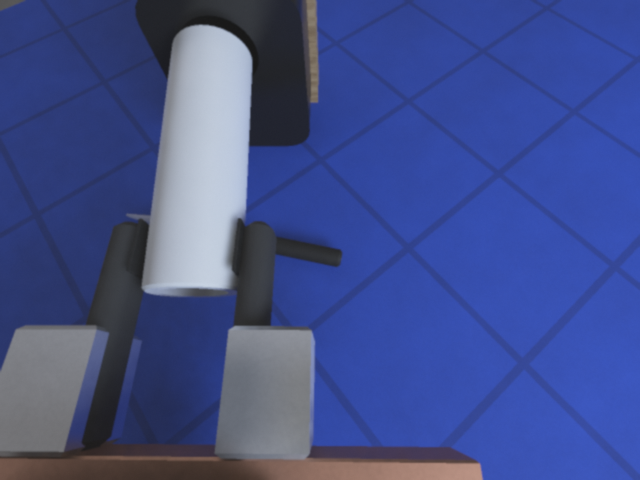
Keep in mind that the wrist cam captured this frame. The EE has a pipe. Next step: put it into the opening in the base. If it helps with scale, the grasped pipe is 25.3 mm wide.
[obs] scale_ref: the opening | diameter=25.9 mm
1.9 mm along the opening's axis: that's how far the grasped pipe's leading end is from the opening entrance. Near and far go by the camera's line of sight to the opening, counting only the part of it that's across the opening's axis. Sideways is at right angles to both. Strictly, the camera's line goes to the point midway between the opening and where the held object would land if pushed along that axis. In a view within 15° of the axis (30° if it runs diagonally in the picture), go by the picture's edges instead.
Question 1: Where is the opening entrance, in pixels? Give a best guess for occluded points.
(219, 54)
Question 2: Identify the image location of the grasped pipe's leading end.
(213, 58)
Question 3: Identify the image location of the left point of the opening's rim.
(178, 39)
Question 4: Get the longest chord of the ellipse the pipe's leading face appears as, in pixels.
83
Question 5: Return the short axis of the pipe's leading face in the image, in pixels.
55
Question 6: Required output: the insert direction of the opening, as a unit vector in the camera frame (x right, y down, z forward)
[0.01, -0.91, 0.41]
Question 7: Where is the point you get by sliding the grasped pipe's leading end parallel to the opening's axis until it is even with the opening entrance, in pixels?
(214, 54)
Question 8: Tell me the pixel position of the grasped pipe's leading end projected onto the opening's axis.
(218, 58)
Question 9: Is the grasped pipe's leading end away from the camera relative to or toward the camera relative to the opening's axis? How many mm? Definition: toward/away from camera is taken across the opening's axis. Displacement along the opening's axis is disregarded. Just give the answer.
0.9 mm away
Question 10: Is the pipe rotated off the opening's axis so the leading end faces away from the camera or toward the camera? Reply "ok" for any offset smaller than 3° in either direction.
Toward
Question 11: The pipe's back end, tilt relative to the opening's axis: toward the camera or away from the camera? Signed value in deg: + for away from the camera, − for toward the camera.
+7
